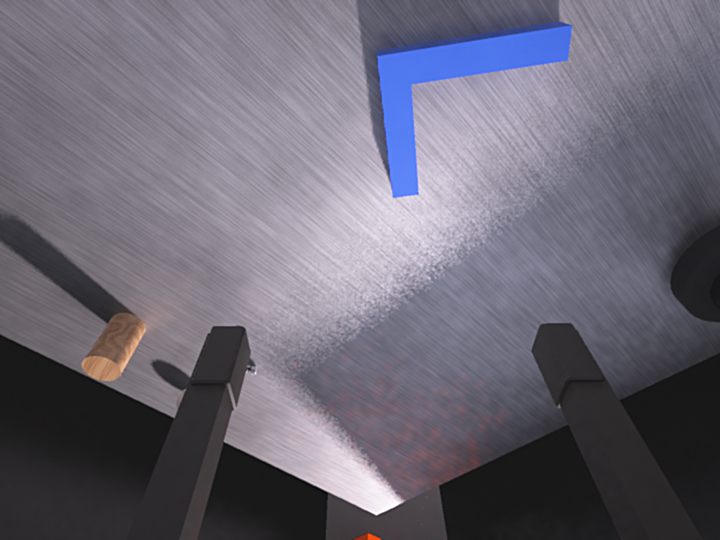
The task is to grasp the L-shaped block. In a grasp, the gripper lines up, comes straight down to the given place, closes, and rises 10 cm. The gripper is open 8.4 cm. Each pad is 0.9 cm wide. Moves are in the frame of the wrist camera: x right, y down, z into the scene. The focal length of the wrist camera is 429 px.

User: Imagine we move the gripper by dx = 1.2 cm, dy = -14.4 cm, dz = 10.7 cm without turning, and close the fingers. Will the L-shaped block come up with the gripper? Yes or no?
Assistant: No

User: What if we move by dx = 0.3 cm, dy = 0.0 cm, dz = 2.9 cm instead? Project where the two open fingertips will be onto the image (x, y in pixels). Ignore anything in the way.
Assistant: (278, 326) and (510, 325)

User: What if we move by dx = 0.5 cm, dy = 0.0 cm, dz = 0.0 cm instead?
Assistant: (266, 340) and (551, 337)

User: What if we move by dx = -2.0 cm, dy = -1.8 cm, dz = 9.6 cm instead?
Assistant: (257, 275) and (420, 274)

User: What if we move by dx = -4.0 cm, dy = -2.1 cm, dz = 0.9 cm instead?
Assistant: (129, 267) and (395, 265)
